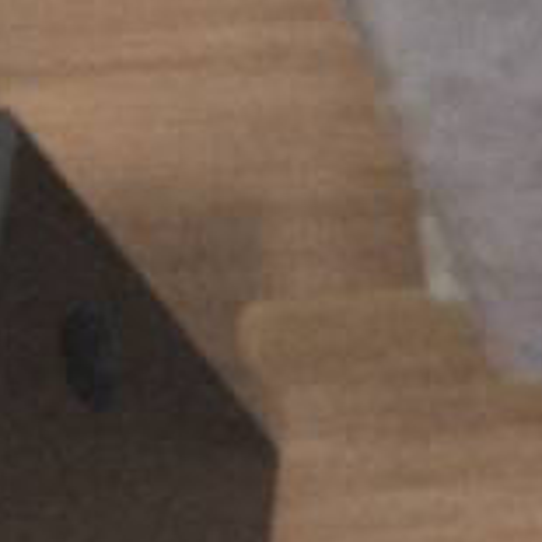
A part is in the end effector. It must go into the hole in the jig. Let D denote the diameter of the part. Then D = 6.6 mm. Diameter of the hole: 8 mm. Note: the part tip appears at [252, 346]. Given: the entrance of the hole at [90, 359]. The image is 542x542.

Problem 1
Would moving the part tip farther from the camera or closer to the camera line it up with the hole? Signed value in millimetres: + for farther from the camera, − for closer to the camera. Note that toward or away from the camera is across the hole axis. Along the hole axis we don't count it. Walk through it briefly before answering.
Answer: Tip at [252, 346], hole at [90, 359]
Gap along the axis ≈ 12.8 mm
Pushed straight in, it lands at [93, 342]
Its miss has a component of 6.2 px farther from the camera
Scale that way ≈ 6.81 px/mm
Offset = 6.2 / 6.81 = 0.9 mm
Answer: -0.9
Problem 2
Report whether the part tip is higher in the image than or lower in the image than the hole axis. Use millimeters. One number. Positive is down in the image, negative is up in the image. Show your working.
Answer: Tip at [252, 346], hole at [90, 359]
Gap along the axis ≈ 12.8 mm
Pushed straight in, it lands at [93, 342]
Its miss has a component of 17.9 px up in the image
Scale that way ≈ 13.24 px/mm
Offset = 17.9 / 13.24 = 1.4 mm
Answer: -1.4
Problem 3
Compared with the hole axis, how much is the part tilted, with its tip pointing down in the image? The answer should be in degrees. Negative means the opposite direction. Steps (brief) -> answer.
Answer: Tip at [252, 346]
10 mm back along its center line: [370, 335]
If it were straight, that would be at [375, 349]
The difference has a component of 13.3 px up in the image
At about 13.01 px/mm, that's 13.3 / 13.01 = 1.0 mm
Its tail end leans asin(1.0 / 10) = 6° that way, so its tip points down in the image
Answer: 6
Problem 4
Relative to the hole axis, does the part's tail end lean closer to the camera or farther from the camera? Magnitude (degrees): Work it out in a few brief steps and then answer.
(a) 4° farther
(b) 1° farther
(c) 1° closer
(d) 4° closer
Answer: If it were straight, the part would be seen about 68° from end-on
It's seen about 64° from end-on
Its tail end leans 68 - 64 = 4° closer to the camera, so its tip points farther from the camera
Answer: d
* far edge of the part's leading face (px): [265, 346]
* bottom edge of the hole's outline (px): [100, 411]
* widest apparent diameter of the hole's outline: 107 px
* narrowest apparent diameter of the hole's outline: 53 px
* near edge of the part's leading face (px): [239, 345]
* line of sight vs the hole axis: 61°
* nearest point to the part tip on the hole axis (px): [250, 363]
